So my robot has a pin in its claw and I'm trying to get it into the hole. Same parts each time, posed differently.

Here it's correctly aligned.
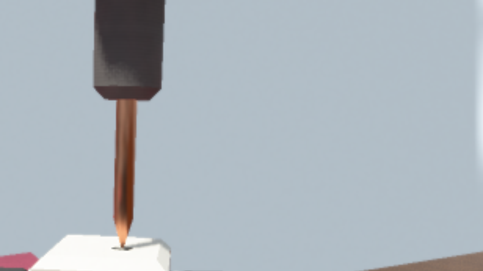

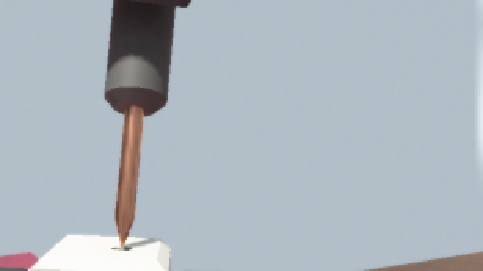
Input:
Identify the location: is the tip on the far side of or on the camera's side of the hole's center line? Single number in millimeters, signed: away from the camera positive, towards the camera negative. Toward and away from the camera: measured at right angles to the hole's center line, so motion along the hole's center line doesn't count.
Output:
-0.1

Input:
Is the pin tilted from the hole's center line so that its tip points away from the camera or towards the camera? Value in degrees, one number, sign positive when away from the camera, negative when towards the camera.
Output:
-19

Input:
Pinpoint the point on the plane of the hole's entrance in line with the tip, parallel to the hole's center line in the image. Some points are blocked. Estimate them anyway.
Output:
[122, 248]

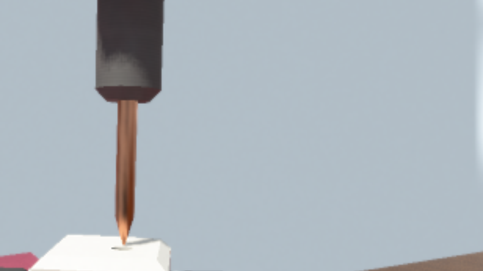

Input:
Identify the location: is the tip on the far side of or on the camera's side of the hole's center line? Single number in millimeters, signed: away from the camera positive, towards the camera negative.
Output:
3.1

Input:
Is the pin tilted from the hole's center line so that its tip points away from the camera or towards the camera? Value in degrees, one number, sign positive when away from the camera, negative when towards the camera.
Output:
-4

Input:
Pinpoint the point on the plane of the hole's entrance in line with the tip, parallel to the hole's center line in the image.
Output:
[123, 245]
